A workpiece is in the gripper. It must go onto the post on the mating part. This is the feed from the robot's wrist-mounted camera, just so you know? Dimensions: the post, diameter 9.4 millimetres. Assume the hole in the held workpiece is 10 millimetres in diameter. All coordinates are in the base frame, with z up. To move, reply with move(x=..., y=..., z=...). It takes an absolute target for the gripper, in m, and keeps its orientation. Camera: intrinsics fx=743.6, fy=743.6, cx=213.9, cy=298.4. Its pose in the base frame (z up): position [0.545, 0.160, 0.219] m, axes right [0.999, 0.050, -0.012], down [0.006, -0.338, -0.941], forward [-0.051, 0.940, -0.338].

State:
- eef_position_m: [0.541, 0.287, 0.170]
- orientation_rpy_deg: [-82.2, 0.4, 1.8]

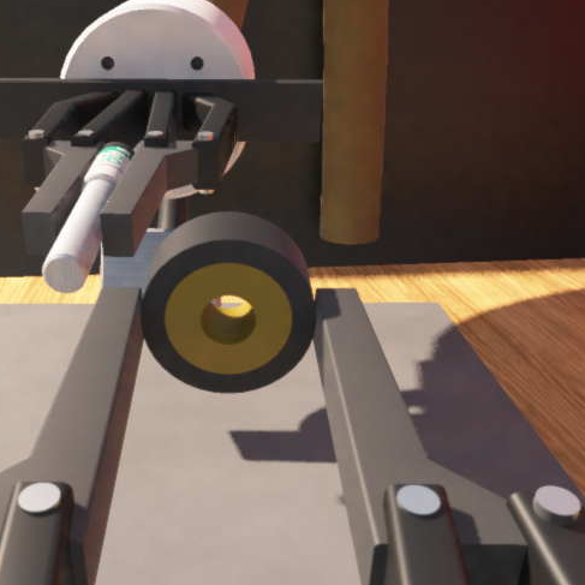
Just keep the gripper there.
move(x=0.541, y=0.287, z=0.170)
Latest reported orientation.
[-82.2, 0.4, 1.8]
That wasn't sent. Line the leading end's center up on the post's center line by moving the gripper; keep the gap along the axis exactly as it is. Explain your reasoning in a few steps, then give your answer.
Now at [0.541, 0.287, 0.170]
Move by [-0.034, -0.001, -0.002]
x: 0.541 - 0.034 = 0.507
y: 0.287 - 0.001 = 0.286
z: 0.170 - 0.002 = 0.168
=> move(x=0.507, y=0.286, z=0.168)
